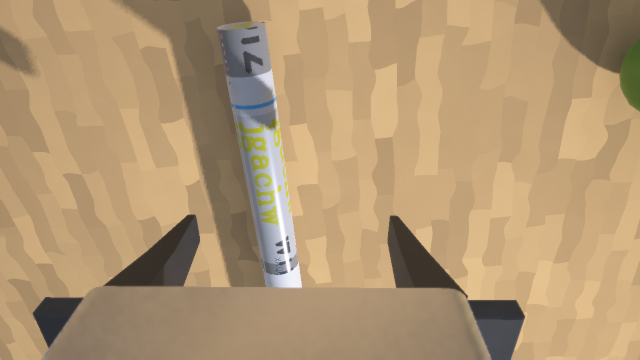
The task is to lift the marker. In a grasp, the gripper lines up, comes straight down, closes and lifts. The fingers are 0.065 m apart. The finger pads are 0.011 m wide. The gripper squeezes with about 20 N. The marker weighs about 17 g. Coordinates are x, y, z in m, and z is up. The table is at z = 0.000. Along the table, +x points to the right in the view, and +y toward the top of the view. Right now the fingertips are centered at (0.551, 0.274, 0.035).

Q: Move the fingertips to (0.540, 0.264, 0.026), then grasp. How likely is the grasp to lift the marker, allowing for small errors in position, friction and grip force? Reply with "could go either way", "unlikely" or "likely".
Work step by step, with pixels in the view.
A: Open fingertips: (180, 234) and (354, 235)
Their height above the table: 0.026 m
Way in: clear.
Between the pads: nothing. They close 0.010 m short of it.
Answer: unlikely

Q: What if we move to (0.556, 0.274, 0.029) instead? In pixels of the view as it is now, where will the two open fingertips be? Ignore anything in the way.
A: (219, 216) and (402, 217)

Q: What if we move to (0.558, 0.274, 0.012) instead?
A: (233, 193) and (400, 193)
